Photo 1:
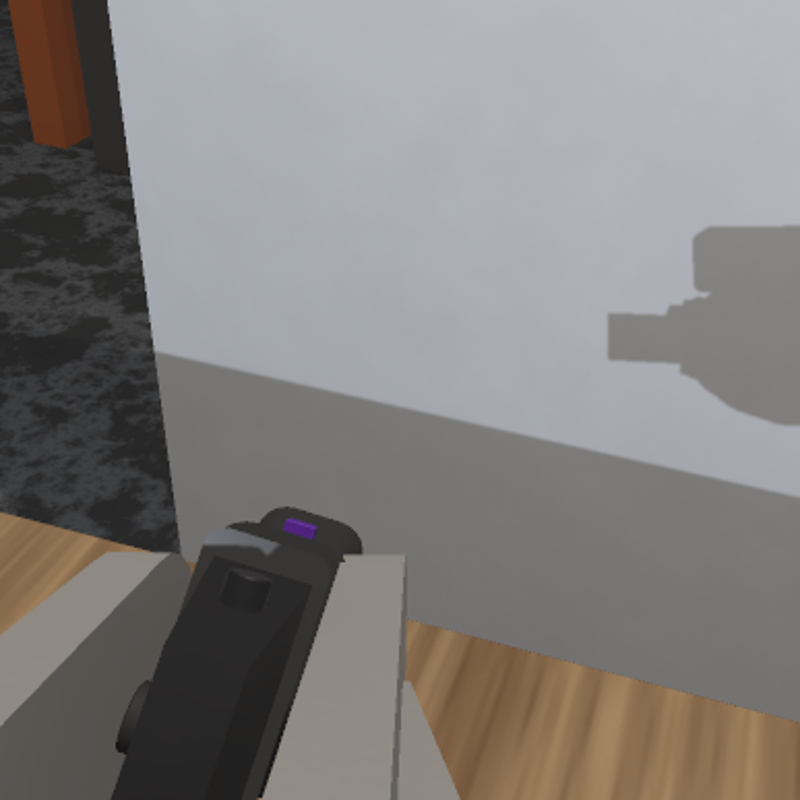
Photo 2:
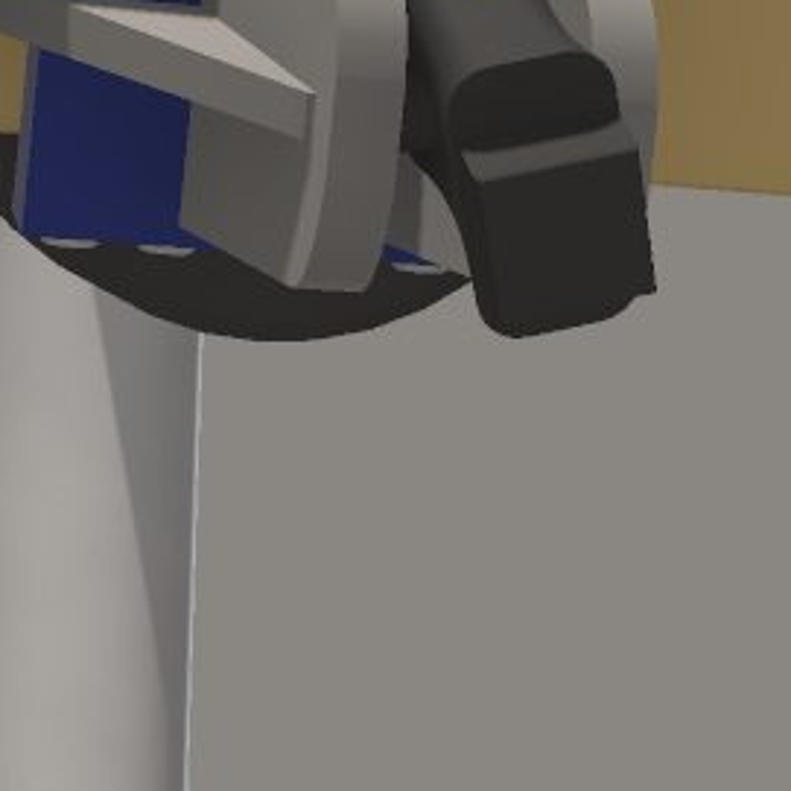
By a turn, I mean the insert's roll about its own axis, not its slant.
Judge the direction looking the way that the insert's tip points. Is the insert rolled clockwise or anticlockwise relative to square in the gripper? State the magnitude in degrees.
clockwise, 16.6°
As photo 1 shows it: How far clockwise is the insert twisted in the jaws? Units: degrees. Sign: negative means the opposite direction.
16.6
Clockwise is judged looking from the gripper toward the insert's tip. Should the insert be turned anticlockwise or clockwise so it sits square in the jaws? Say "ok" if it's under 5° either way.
anticlockwise
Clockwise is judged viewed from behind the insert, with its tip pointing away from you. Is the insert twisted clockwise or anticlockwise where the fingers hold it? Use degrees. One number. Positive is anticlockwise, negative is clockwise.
-16.6
